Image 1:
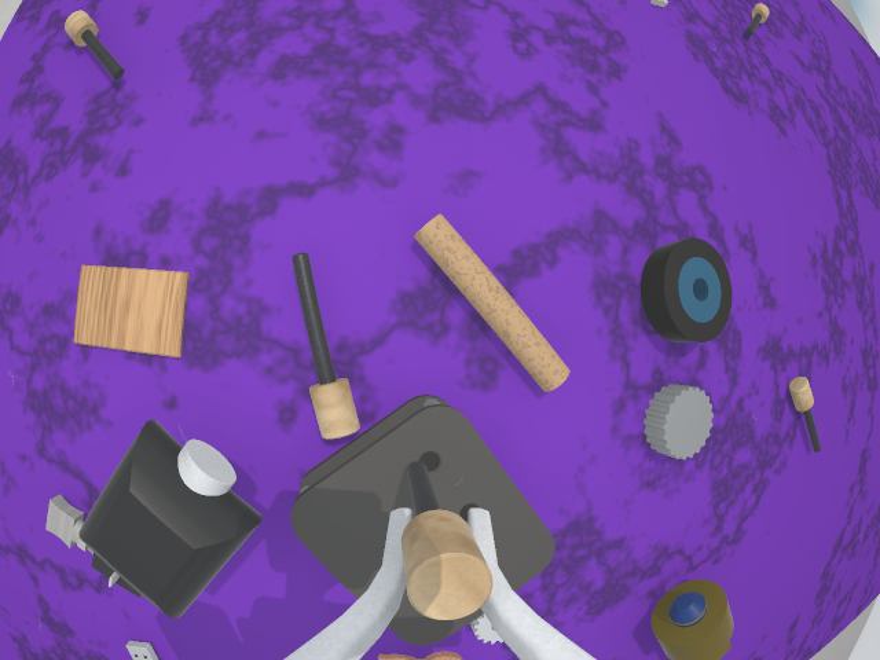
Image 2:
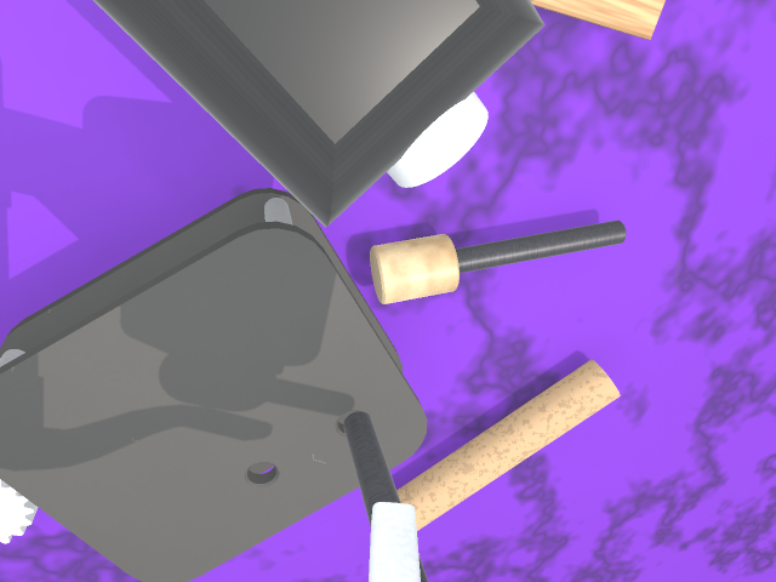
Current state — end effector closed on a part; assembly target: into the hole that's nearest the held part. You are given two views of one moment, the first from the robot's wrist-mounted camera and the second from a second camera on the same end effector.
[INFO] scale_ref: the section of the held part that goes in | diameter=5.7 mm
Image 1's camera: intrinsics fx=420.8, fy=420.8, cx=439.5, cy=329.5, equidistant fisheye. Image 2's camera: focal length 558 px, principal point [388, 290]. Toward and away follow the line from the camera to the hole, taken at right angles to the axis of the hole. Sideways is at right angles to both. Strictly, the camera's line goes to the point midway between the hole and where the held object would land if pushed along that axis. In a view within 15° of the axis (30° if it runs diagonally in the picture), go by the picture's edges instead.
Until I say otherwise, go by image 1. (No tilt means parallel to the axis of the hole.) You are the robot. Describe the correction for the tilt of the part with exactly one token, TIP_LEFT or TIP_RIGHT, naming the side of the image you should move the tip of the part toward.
TIP_LEFT
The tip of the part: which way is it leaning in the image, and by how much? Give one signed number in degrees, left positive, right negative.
-3°
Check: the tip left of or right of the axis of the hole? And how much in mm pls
left, 4 mm
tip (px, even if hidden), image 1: [416, 470]
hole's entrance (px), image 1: [429, 462]
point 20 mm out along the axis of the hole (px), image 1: [443, 485]
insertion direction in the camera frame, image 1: [-0.20, 0.01, 0.98]
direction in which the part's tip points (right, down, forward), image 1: [-0.14, 0.01, 0.99]
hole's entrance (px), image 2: [352, 424]
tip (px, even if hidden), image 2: [357, 421]
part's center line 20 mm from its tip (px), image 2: [379, 493]
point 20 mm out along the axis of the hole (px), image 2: [371, 496]
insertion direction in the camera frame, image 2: [-0.23, -0.44, 0.87]
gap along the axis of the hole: 5 mm
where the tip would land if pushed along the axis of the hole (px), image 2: [352, 406]
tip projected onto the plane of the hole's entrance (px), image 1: [414, 464]
